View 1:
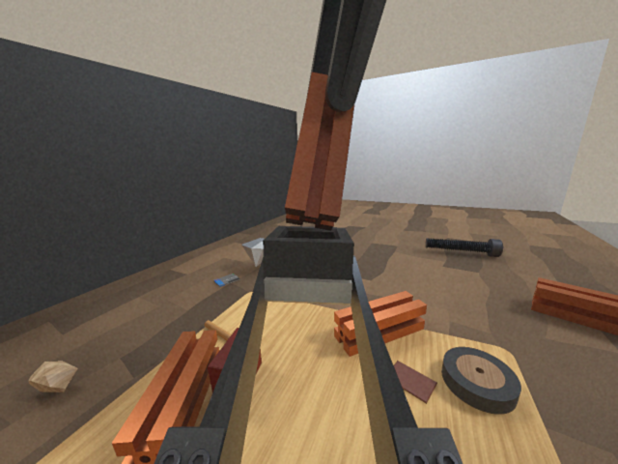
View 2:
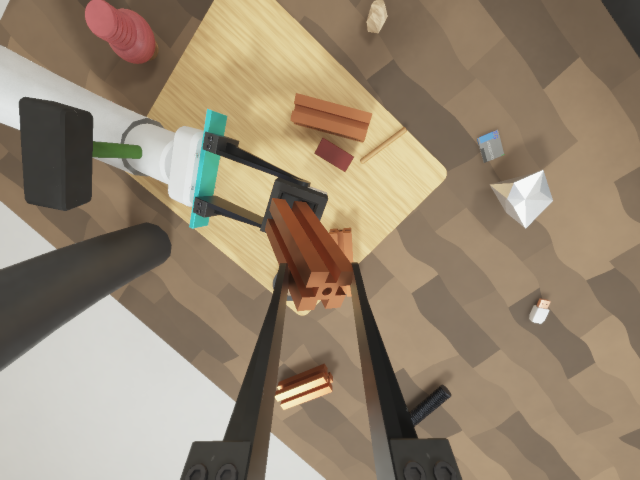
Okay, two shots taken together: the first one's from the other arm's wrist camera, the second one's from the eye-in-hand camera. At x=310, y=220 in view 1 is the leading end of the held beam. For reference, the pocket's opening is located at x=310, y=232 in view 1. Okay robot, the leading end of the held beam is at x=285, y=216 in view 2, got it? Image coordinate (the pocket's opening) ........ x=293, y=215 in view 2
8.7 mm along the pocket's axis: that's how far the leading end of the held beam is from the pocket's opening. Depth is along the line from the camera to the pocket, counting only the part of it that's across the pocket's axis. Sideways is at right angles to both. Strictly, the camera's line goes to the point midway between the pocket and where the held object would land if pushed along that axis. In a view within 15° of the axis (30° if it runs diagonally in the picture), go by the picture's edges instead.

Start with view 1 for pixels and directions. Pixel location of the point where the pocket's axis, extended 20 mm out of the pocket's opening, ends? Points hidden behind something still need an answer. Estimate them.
x=310, y=200

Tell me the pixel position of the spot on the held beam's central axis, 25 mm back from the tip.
x=316, y=182

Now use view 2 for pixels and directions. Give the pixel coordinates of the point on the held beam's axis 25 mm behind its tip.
x=294, y=231

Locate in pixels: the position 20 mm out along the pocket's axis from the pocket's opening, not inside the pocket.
x=291, y=221

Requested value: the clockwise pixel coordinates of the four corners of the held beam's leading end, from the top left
x=272, y=197, x=306, y=202, x=297, y=231, x=264, y=229

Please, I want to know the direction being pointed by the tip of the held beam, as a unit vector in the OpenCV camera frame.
[-0.37, -0.55, 0.75]

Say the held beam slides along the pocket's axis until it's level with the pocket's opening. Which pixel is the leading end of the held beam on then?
x=286, y=213

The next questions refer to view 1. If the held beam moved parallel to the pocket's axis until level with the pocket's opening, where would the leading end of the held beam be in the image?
x=309, y=234

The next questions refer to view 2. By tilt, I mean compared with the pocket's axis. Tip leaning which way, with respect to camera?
Toward the camera.

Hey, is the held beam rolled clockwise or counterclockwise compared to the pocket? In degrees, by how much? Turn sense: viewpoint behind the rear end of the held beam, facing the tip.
5 deg counterclockwise

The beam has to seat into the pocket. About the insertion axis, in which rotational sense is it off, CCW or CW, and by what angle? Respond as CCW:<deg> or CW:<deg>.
CCW:5

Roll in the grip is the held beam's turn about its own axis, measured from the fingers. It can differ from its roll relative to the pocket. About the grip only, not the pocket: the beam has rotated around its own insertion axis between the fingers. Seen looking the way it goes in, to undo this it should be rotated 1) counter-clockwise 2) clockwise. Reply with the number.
1
